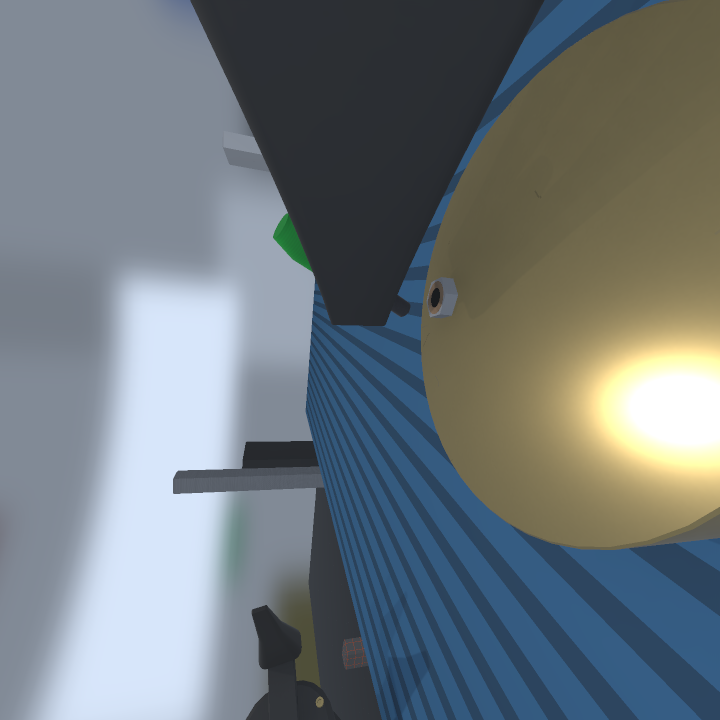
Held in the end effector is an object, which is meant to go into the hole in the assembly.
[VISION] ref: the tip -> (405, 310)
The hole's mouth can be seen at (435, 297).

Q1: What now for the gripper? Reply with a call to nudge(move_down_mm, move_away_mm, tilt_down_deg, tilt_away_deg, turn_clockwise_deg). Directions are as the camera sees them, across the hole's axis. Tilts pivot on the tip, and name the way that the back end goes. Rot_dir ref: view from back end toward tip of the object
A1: nudge(-5.0, -7.9, 23, 17, 0)
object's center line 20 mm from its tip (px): (361, 280)
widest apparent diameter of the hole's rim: 20 px
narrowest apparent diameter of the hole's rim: 9 px
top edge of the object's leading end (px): (408, 305)
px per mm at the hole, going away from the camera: 1.4
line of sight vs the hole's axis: 64°
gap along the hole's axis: 6.3 mm
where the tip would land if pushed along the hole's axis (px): (423, 312)
